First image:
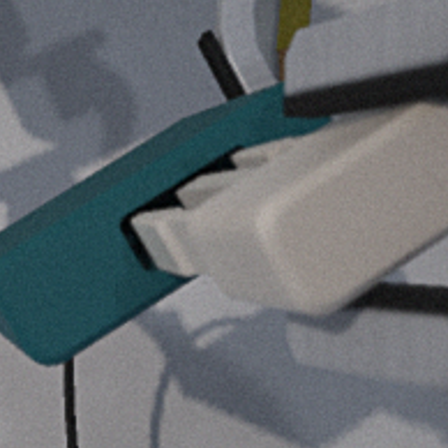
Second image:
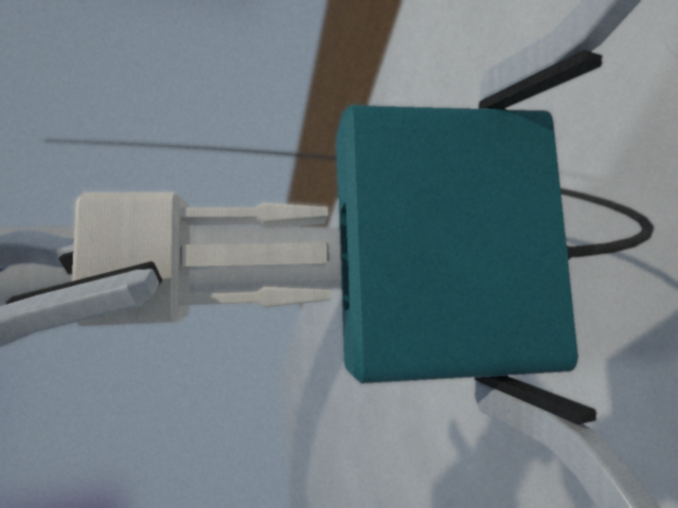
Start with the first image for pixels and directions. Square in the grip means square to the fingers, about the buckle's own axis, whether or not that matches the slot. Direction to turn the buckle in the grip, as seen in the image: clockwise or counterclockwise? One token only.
clockwise
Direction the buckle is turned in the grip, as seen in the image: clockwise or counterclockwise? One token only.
counterclockwise
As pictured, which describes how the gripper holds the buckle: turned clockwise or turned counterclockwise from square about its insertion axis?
It's held turned counterclockwise from square.
